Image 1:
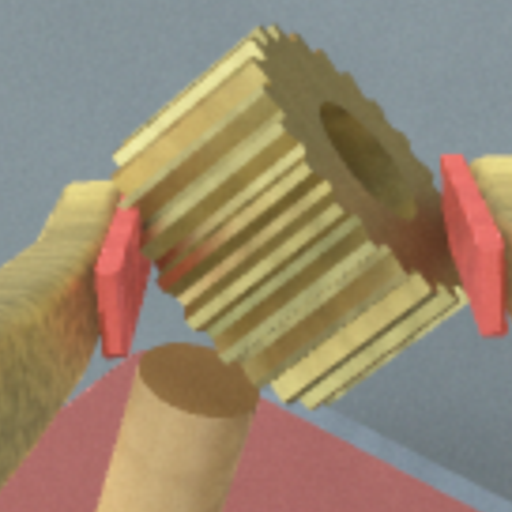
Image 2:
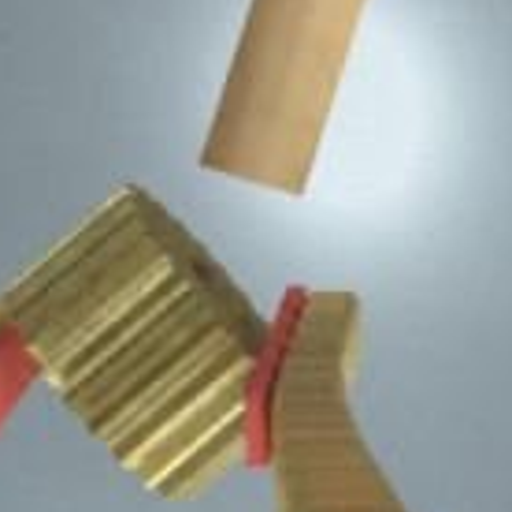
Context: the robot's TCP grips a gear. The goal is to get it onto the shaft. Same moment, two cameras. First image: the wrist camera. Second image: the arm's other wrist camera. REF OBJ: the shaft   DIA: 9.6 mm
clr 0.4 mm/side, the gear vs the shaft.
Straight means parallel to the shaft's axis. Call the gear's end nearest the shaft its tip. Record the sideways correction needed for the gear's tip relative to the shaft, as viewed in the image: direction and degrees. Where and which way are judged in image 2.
Left, 32°
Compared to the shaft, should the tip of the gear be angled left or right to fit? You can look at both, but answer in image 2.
Left.
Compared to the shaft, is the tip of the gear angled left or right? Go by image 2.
Right.
